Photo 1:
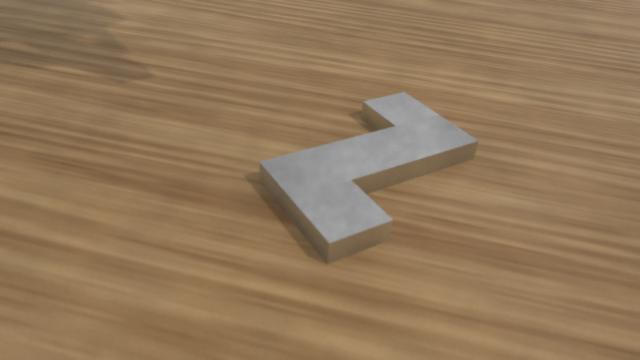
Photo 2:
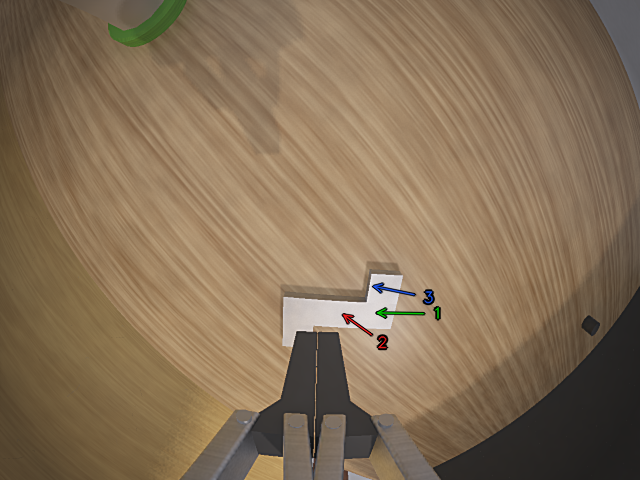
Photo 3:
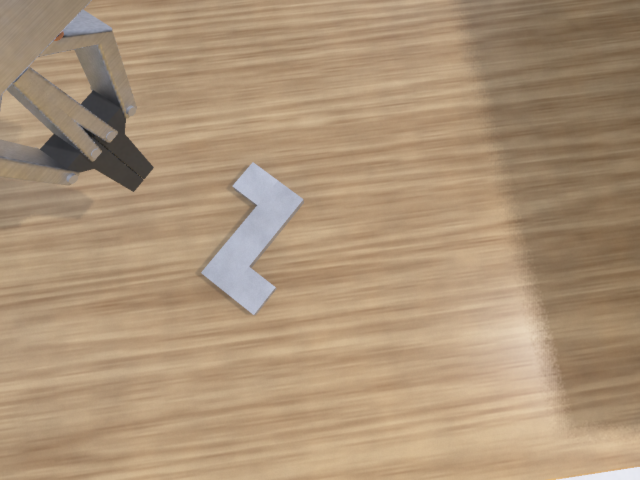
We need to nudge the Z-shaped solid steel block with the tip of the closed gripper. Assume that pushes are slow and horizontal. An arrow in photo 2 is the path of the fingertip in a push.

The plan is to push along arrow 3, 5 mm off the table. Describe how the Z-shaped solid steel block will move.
It slides, and turns counterclockwise by about 15° (seen from above).
